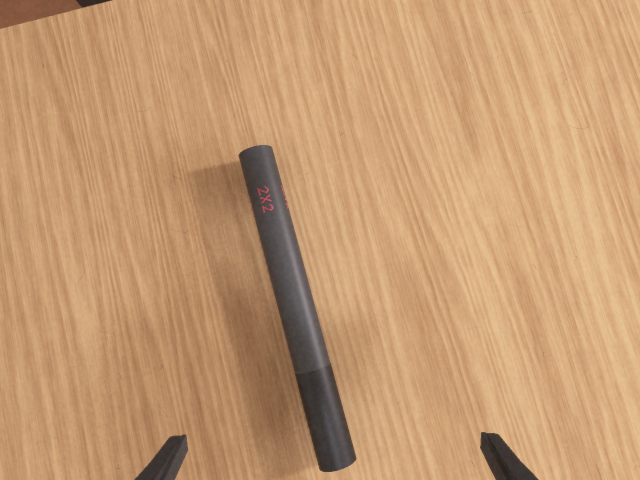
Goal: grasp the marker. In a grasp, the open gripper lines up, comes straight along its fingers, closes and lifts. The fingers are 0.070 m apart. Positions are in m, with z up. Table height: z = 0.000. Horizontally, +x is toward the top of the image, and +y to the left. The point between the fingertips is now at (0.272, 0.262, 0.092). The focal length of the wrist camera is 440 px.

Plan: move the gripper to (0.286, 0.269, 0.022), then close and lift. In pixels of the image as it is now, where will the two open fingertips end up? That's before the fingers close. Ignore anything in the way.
(228, 346) and (402, 344)

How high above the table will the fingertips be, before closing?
0.022 m

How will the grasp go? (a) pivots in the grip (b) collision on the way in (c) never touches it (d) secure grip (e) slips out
c

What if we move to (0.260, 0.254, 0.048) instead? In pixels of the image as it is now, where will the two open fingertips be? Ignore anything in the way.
(251, 435) and (460, 433)
